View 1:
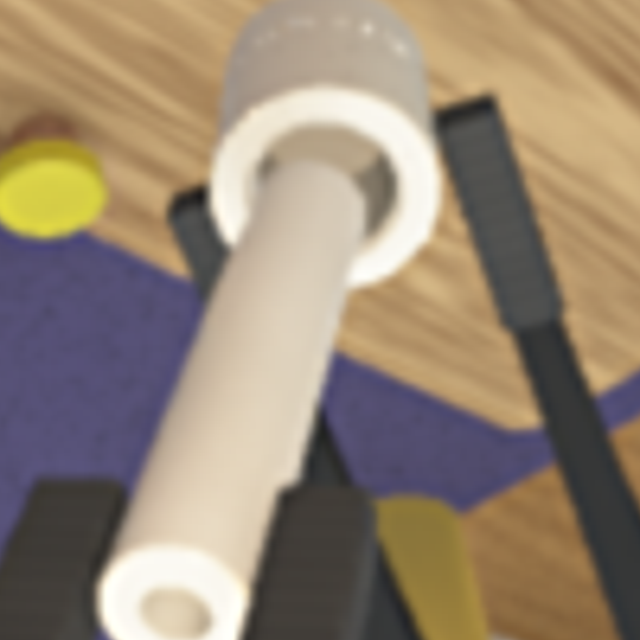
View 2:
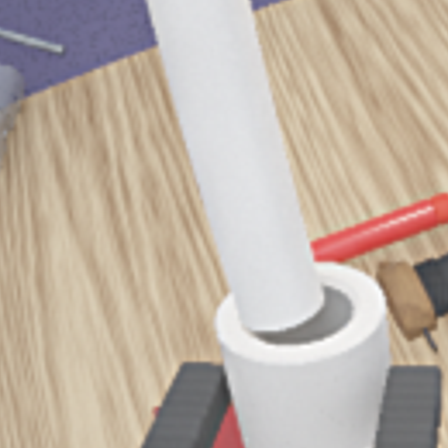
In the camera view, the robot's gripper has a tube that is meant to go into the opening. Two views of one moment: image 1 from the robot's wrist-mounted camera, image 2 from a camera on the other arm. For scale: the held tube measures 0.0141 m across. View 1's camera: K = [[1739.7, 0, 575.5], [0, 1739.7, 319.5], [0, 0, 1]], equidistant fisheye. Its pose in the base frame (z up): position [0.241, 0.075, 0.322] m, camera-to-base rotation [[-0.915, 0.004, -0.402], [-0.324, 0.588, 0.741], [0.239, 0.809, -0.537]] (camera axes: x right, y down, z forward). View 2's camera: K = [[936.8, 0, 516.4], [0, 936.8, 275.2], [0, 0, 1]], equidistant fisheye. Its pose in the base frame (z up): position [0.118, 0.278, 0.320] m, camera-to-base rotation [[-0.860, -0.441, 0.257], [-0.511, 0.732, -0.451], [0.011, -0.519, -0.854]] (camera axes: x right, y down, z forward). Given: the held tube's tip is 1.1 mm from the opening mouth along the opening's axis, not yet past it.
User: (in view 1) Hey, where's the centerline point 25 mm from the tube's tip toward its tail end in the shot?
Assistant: (274, 315)

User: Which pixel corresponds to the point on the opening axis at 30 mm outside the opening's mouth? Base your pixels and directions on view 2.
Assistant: (274, 140)

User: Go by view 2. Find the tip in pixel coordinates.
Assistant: (281, 307)

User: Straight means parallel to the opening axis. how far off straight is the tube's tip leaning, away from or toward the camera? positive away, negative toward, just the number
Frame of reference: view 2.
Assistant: -6°

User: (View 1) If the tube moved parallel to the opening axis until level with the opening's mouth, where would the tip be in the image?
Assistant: (309, 208)

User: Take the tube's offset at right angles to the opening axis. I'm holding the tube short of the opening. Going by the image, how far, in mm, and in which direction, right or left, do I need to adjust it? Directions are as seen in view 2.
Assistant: 2.8 mm, right

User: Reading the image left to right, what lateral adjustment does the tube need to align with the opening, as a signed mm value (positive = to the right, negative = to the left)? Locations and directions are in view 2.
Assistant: +2.8 mm

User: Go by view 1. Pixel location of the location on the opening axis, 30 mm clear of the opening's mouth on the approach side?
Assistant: (324, 322)

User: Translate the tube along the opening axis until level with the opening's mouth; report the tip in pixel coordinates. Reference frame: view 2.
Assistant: (282, 313)

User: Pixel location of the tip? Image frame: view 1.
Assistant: (309, 213)

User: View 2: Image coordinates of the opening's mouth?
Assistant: (299, 308)

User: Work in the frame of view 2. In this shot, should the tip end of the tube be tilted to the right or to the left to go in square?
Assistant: It should be tilted to the left.

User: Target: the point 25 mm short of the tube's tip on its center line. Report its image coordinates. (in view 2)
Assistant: (240, 165)

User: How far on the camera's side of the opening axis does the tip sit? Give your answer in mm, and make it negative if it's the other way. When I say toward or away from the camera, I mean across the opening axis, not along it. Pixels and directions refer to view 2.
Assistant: 0.6

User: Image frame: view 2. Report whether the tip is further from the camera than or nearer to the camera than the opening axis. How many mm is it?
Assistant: 0.6 mm nearer

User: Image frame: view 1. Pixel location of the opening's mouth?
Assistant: (324, 193)

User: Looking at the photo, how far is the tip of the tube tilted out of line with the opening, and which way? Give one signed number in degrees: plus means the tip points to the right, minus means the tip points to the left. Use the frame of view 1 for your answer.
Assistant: 8°
